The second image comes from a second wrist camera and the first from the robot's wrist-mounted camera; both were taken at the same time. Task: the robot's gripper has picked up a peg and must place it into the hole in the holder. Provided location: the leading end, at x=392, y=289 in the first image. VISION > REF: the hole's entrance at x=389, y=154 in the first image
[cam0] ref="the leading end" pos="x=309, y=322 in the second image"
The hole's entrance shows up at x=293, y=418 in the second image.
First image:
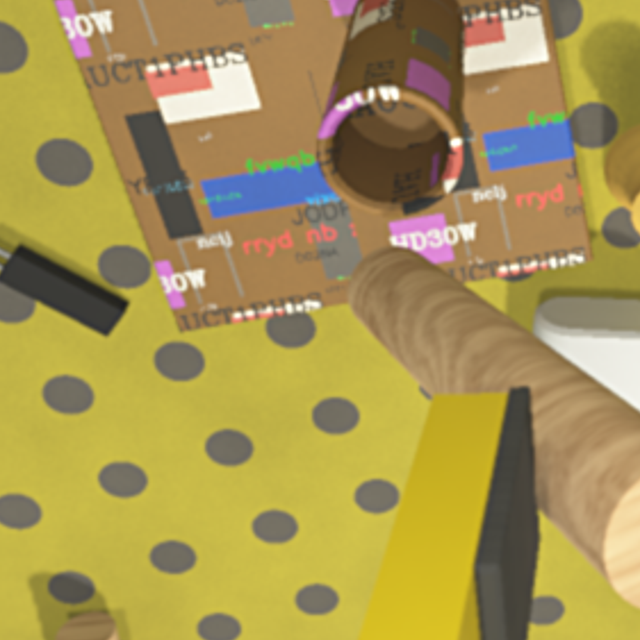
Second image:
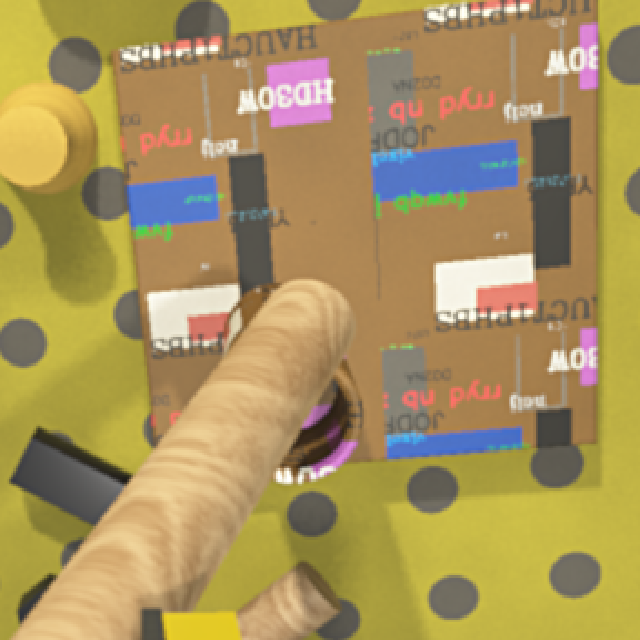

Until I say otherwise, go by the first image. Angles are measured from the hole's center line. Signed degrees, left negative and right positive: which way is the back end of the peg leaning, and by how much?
+16°

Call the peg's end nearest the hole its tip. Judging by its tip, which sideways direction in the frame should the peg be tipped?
Right

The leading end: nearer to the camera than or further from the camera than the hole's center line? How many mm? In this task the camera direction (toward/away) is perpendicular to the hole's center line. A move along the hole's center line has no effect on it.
further, 17.9 mm

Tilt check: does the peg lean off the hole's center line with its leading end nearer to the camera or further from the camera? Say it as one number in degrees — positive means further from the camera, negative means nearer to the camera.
20

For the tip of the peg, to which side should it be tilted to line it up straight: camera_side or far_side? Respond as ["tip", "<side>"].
["tip", "camera_side"]

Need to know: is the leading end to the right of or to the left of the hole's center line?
right

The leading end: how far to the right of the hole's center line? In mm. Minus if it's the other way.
3.1

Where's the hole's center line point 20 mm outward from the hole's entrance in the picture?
x=381, y=214

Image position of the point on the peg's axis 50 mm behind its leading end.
x=502, y=384

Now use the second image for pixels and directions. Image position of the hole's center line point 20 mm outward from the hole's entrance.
x=301, y=458

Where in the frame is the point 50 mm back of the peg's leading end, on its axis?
x=183, y=509

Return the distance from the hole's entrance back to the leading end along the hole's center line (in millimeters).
10.5 mm

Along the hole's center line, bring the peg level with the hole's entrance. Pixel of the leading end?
x=304, y=308

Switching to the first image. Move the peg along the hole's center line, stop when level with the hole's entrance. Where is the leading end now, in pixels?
x=396, y=255

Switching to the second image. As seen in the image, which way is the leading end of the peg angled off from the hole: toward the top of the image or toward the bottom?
top

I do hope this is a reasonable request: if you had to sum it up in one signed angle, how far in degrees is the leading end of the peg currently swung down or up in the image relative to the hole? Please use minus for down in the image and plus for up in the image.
+15°
